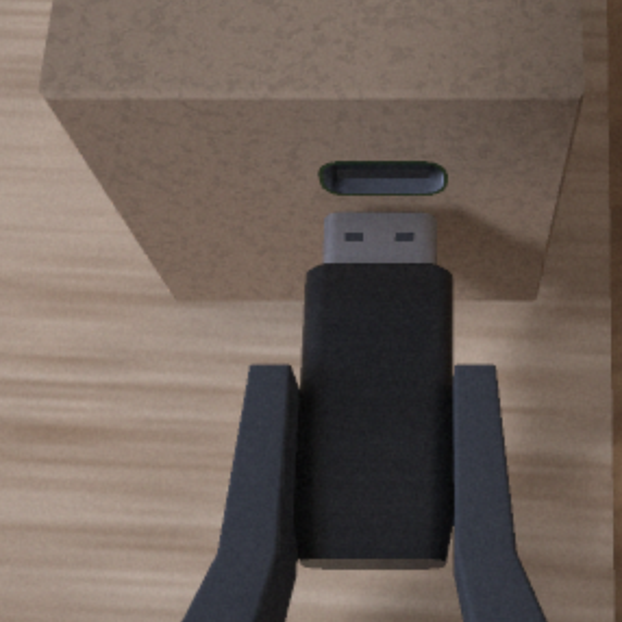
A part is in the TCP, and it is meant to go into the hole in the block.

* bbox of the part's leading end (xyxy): [322, 211, 437, 234]
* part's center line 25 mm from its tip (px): (377, 382)
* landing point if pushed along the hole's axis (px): (381, 199)
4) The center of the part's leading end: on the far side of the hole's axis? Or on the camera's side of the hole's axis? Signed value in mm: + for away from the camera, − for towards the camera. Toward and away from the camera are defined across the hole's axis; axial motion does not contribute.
5
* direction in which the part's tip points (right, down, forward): [0.00, -0.95, 0.30]
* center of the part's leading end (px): (381, 223)
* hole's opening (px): (383, 178)
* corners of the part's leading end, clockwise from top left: (322, 211), (436, 211), (437, 234), (328, 234)
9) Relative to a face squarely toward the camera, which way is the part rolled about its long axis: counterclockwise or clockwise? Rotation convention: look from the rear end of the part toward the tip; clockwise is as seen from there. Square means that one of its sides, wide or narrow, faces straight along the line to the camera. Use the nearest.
counterclockwise
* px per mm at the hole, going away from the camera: 4.0
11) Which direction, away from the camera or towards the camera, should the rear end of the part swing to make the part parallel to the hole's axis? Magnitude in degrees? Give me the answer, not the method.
0°
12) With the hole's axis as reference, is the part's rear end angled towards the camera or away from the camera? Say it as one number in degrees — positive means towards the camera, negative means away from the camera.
0
